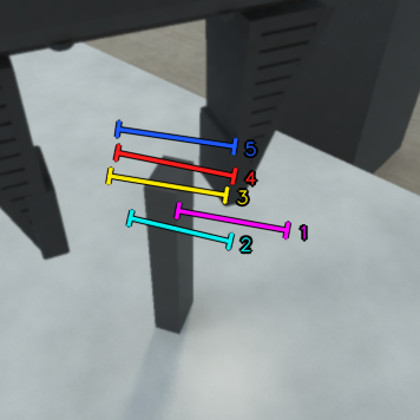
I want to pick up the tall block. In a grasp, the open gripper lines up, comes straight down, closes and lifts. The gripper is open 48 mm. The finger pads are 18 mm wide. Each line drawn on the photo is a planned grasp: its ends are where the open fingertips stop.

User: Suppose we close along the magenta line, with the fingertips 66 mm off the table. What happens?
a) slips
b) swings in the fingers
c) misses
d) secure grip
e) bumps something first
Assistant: e
